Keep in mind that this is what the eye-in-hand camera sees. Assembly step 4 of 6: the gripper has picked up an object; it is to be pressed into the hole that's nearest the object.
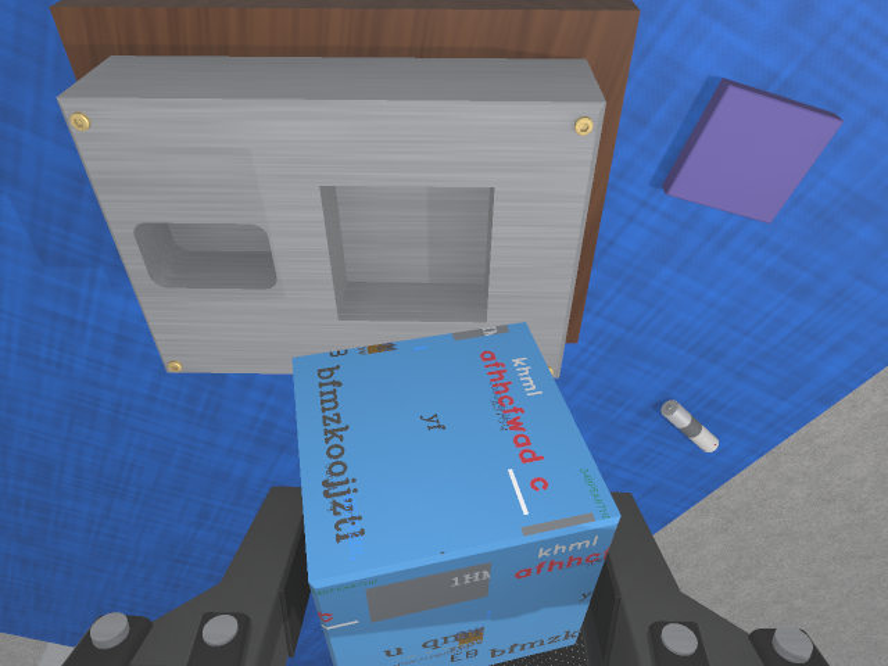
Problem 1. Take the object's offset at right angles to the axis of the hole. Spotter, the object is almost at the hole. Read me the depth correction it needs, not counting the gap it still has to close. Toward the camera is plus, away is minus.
-9.2 mm

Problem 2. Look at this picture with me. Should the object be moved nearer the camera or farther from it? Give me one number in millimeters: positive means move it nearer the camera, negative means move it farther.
-9.2 mm

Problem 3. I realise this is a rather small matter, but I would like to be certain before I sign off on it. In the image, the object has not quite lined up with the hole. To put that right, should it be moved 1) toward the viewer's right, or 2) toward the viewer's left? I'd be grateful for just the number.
2

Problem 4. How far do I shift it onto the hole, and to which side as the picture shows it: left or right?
4.9 mm to the left

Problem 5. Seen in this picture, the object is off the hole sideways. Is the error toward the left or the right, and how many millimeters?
Toward the right, 4.9 mm

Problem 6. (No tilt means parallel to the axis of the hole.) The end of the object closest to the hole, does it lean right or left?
It leans left.
